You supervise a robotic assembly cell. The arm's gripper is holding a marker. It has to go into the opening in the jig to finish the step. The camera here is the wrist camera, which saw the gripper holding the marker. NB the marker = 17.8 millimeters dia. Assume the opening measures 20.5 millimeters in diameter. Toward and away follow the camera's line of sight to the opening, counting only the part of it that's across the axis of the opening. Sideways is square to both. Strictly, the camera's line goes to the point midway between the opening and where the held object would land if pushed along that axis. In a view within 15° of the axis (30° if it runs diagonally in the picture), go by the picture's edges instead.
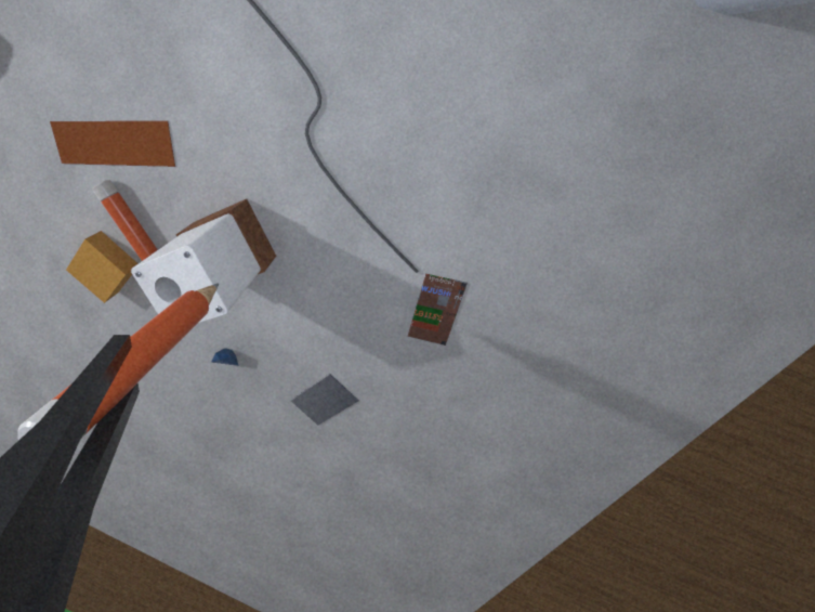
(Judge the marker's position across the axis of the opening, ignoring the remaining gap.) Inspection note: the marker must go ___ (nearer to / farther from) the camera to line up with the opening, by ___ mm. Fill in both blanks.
Farther from, 36.9 mm

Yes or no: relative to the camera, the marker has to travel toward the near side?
No

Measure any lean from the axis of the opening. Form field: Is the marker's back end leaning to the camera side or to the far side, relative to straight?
The back end leans 3° to the camera side.

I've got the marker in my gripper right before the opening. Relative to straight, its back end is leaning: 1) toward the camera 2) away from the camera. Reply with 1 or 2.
1

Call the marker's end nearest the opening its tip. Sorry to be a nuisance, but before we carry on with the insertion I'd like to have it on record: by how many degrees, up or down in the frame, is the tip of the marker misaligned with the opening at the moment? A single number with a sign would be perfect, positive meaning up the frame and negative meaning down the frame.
-3°

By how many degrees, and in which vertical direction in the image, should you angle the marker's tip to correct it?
3° up

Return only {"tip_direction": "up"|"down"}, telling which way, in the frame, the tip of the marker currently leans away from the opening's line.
{"tip_direction": "down"}
